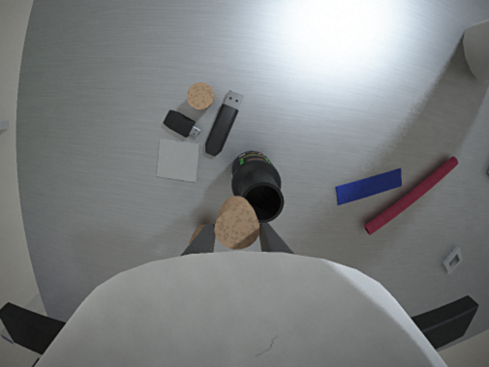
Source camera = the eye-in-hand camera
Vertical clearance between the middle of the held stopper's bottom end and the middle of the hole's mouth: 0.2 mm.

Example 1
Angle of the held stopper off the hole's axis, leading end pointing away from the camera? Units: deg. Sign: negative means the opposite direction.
-1
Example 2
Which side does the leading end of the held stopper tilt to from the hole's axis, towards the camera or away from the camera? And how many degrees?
Towards, 1 deg
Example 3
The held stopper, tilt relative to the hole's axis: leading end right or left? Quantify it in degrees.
0 deg
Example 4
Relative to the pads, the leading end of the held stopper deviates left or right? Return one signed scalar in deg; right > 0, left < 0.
-1
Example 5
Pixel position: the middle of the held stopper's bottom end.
(236, 209)
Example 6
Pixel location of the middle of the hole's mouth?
(262, 203)
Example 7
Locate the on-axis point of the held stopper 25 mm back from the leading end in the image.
(237, 229)
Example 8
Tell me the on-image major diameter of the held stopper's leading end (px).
28 px
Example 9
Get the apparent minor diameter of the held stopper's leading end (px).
26 px
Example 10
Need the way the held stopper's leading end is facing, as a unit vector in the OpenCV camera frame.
[-0.01, -0.17, 0.99]
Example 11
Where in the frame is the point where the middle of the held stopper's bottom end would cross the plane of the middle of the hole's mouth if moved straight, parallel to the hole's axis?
(236, 208)
